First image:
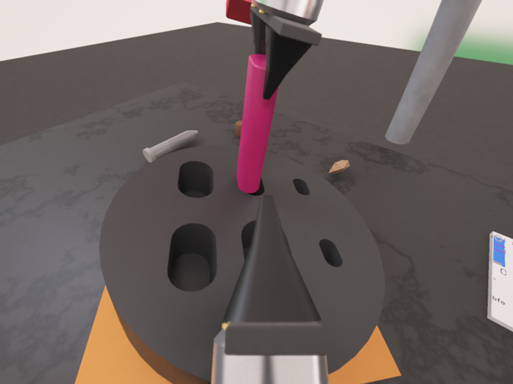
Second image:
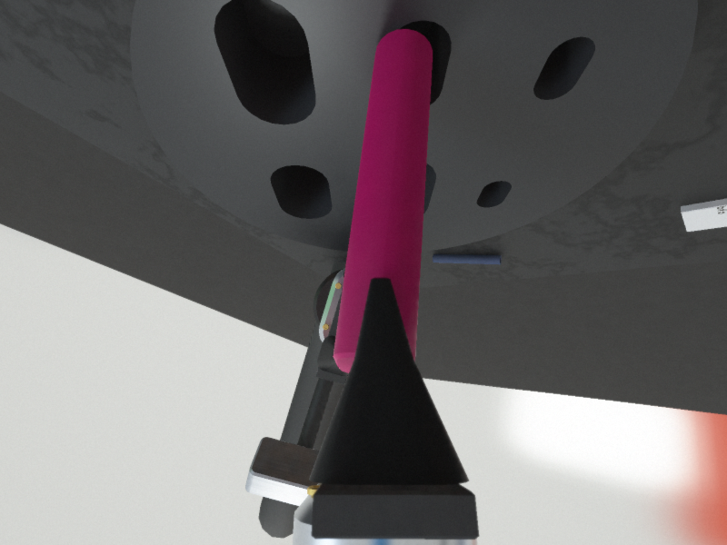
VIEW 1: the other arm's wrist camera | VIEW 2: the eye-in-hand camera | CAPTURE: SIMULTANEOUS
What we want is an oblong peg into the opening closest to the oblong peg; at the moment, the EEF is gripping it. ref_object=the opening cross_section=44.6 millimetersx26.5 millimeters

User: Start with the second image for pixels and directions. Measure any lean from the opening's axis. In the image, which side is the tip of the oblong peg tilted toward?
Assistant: Right
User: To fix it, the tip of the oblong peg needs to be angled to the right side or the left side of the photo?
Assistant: It needs to be angled to the left side.
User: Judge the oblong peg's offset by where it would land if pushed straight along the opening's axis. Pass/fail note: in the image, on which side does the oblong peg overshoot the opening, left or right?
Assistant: Left
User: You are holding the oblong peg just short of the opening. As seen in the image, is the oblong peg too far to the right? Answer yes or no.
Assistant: No
